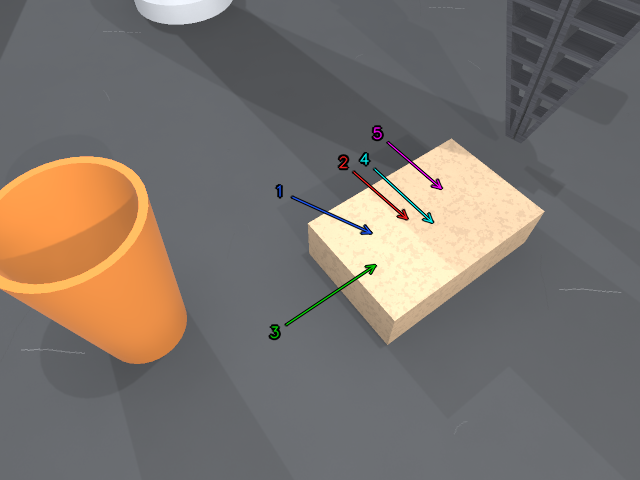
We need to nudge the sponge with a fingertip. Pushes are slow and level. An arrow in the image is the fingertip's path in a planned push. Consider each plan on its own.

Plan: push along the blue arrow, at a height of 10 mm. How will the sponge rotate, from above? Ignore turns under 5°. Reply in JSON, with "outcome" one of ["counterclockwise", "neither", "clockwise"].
{"outcome": "counterclockwise"}

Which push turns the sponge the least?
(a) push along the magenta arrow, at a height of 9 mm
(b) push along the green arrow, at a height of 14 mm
(b)
